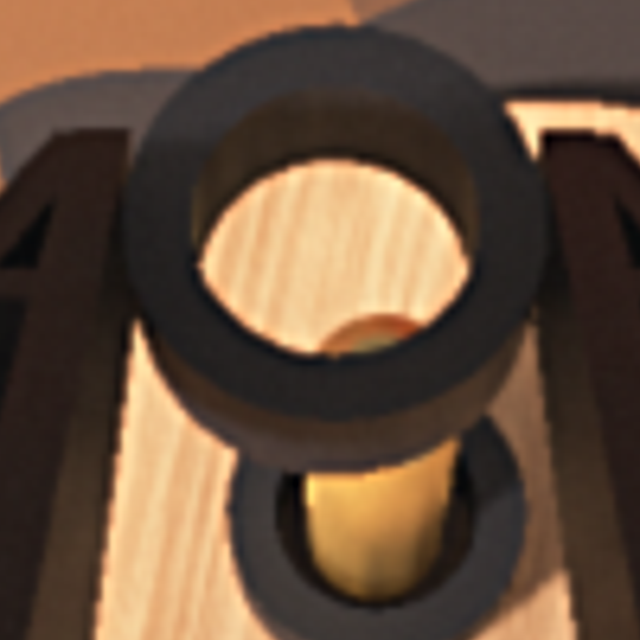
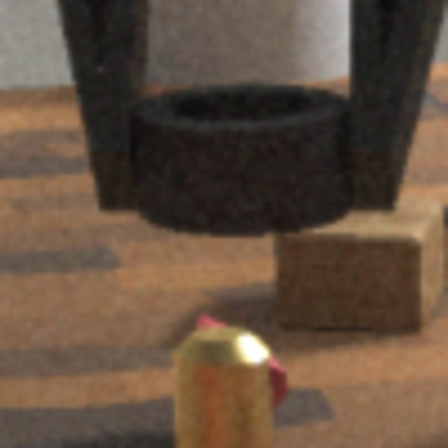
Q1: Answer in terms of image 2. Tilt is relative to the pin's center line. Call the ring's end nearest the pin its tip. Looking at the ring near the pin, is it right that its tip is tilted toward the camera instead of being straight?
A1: No
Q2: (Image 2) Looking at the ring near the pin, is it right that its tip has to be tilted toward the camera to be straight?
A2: Yes
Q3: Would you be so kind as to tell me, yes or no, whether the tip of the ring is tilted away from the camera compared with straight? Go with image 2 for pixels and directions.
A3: Yes
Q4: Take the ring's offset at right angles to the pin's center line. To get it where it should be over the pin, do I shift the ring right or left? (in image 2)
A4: left
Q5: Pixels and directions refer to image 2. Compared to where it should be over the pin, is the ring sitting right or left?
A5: right
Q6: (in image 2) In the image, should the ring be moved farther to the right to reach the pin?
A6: No
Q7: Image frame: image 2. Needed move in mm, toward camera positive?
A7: -2.1 mm
